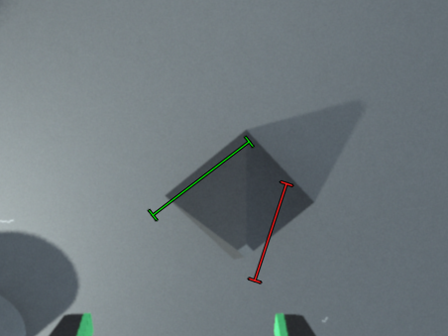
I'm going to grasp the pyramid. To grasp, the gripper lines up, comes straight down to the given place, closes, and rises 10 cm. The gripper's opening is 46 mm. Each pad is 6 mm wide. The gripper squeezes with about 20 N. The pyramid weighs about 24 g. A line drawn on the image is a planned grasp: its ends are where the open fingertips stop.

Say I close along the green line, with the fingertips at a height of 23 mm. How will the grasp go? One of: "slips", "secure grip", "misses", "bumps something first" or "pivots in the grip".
misses
